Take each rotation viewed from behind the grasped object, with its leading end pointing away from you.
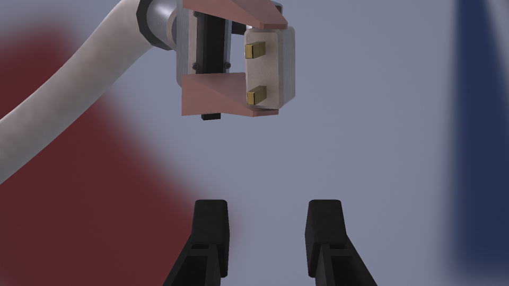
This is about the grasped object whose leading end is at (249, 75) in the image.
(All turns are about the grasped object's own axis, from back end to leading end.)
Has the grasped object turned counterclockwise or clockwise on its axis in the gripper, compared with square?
Clockwise
